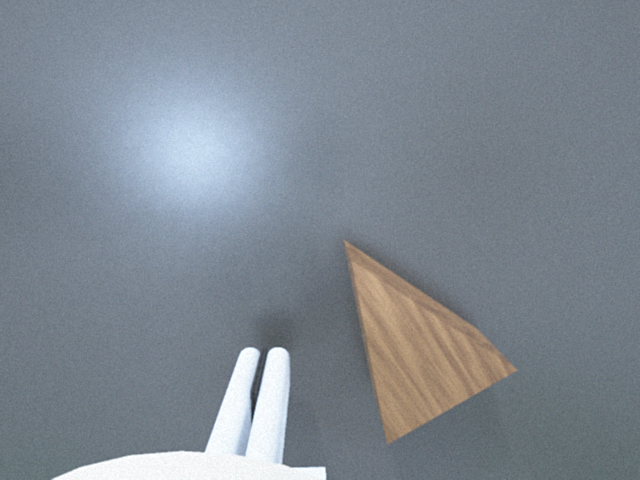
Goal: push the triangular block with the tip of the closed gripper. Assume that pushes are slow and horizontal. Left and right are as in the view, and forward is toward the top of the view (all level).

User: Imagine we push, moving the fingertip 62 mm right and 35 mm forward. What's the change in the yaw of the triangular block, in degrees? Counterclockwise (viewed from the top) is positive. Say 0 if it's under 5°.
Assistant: -58

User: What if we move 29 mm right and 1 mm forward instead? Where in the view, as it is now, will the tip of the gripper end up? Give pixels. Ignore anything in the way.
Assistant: (344, 365)

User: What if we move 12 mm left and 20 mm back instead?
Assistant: (234, 418)
